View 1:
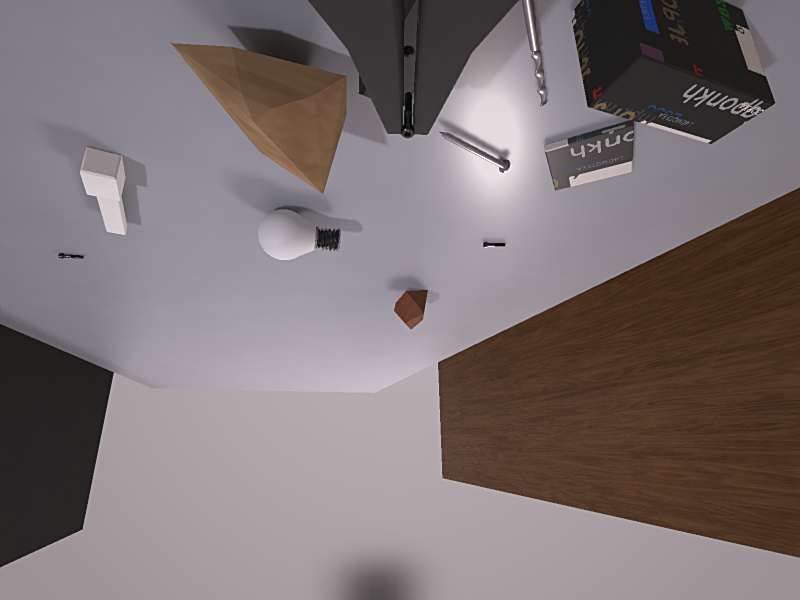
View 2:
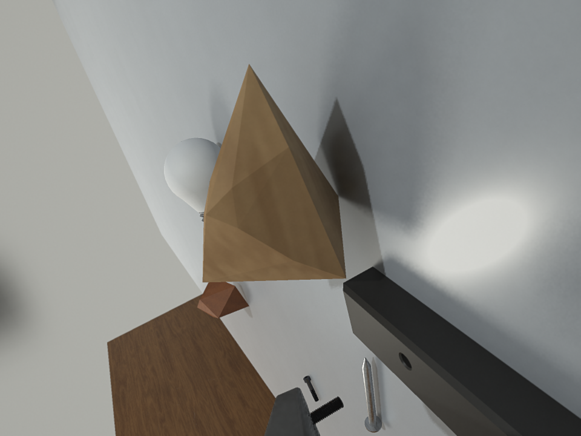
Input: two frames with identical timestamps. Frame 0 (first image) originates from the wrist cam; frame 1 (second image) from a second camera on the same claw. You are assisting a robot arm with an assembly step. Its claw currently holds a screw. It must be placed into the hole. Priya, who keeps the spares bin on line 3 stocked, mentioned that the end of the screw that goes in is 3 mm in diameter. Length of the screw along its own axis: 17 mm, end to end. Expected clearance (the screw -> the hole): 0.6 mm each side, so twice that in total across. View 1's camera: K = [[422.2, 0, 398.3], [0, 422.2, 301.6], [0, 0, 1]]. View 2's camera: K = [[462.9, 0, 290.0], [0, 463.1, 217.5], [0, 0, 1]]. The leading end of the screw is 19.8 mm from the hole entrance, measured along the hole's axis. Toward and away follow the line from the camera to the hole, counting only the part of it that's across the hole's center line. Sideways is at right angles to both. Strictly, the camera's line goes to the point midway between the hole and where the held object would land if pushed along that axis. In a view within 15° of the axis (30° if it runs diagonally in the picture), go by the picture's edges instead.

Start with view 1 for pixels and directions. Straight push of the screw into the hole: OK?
Not yet. Tilt the screw's tail end 2° to the right, pivoting on its tip. Shift the screw 0.7 mm toward the viewer. Then guide it straight in.
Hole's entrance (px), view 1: [407, 51]
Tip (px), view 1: [408, 94]
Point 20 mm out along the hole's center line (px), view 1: [408, 93]
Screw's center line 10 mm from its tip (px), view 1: [408, 117]
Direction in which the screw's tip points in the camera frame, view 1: [0.03, -0.95, 0.32]
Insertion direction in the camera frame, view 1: [-0.01, -0.95, 0.31]
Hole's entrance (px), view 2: [405, 361]
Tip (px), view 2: [340, 401]
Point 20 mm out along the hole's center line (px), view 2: [341, 403]
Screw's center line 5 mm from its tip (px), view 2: [323, 411]
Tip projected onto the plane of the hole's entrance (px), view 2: [403, 360]
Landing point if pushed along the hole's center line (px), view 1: [407, 53]
